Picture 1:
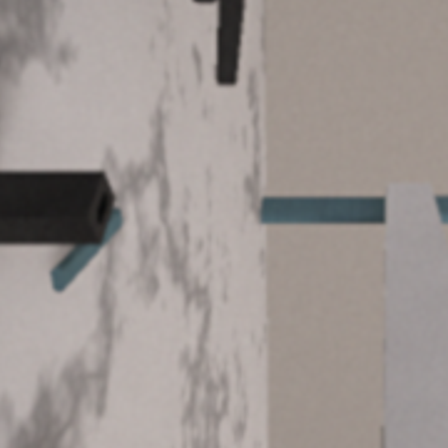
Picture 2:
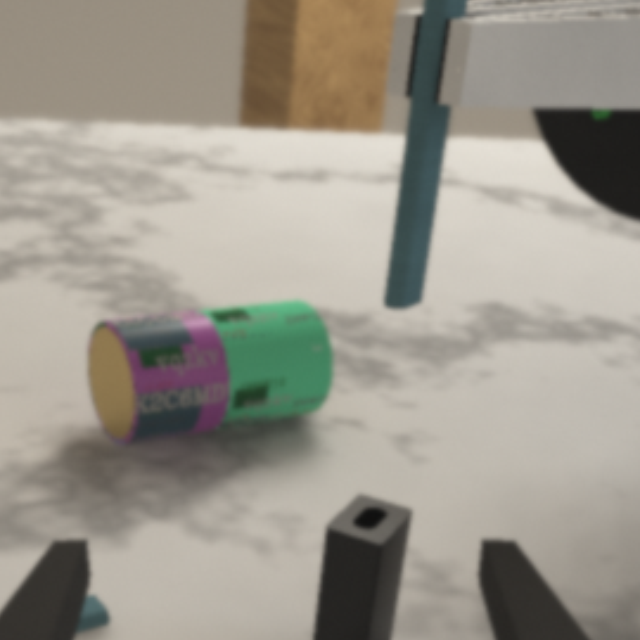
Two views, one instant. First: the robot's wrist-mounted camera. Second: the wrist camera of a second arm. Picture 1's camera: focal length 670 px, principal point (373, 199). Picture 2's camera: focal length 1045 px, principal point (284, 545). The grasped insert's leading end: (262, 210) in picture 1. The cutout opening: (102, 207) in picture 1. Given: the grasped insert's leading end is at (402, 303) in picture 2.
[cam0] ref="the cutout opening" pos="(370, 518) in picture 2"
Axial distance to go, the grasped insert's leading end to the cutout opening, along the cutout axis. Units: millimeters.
40 mm

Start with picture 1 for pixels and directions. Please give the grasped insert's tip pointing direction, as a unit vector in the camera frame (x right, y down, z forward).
[-1.00, 0.00, -0.02]

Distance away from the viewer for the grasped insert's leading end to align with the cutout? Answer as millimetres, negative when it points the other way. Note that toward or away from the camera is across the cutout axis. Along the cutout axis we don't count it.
1

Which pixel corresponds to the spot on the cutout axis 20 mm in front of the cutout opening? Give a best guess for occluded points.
(183, 207)

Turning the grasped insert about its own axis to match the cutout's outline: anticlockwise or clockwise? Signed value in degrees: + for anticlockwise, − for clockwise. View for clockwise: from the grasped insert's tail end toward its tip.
9

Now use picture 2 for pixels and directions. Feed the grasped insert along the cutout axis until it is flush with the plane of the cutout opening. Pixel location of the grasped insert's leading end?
(372, 515)

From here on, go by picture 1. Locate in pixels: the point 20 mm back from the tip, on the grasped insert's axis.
(342, 209)

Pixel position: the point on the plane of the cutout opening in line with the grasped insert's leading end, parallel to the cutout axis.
(101, 210)

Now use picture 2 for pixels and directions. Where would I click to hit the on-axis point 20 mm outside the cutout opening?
(384, 416)

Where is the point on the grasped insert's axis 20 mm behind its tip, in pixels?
(421, 175)
